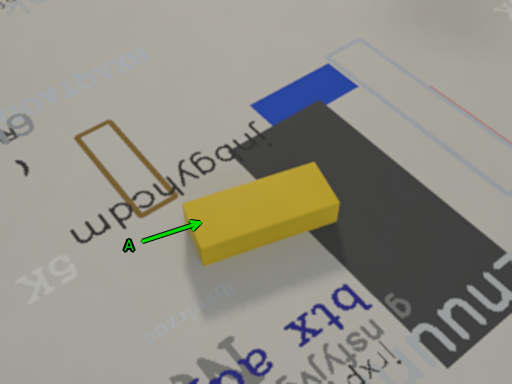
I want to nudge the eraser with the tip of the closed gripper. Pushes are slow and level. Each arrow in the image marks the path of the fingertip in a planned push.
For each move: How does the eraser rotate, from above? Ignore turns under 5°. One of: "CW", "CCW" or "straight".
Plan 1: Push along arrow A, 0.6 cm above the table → straight
